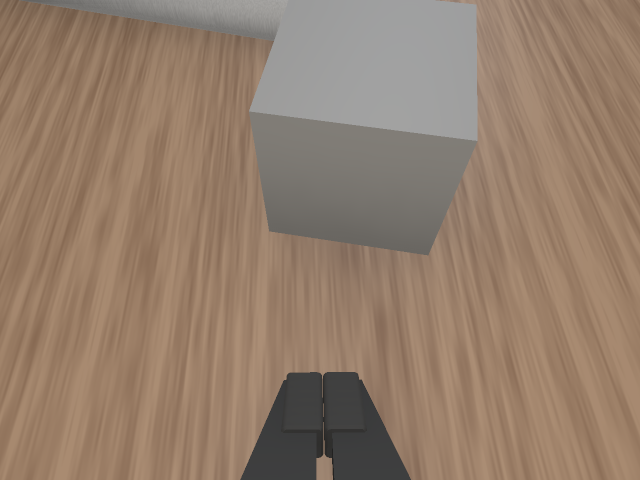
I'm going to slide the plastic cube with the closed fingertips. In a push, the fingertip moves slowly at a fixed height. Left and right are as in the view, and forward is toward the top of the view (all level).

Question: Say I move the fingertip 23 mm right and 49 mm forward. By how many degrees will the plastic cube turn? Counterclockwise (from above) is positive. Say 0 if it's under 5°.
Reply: 17

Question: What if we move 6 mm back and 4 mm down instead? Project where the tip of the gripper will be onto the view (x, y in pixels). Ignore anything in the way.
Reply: (322, 414)
